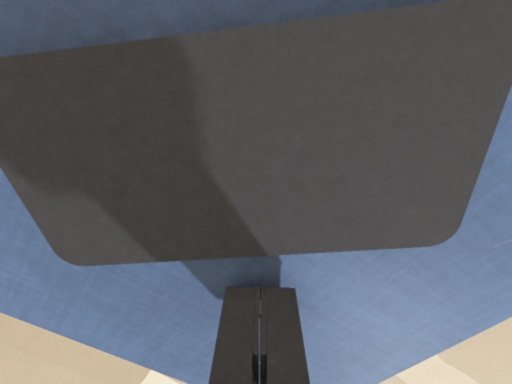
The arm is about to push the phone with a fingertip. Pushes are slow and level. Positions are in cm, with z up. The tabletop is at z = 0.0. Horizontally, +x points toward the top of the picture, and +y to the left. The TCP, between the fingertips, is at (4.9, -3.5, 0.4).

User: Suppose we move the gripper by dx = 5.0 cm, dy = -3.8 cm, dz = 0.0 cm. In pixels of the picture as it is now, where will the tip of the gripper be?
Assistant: (377, 202)

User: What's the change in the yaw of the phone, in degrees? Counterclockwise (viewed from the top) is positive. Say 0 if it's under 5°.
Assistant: 21
